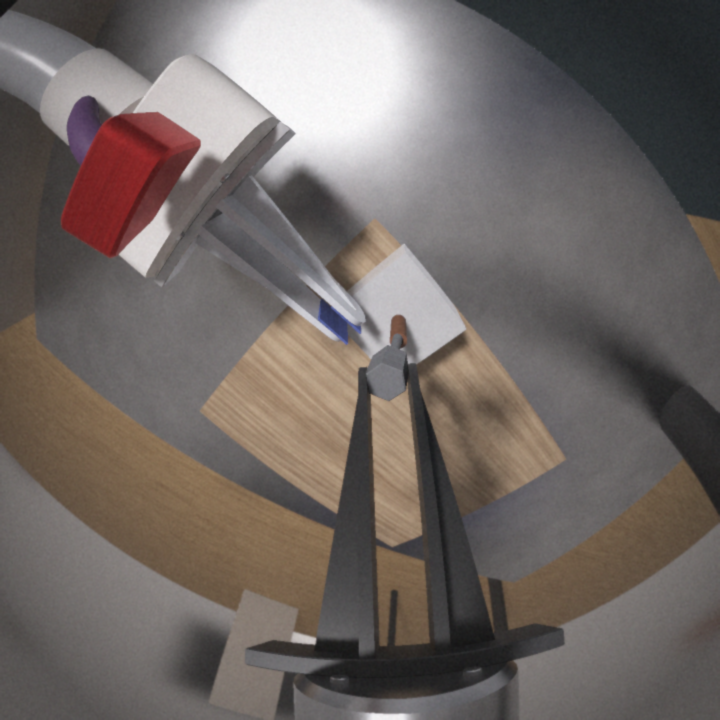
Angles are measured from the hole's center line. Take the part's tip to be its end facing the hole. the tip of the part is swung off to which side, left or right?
right
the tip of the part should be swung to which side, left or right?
left
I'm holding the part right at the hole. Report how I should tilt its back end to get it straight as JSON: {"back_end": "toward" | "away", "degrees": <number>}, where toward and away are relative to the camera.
{"back_end": "away", "degrees": 2}
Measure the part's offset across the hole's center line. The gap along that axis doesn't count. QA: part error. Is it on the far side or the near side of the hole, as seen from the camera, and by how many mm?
Near side, 2.3 mm
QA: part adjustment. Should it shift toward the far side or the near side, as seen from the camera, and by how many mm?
Far side, 2.3 mm
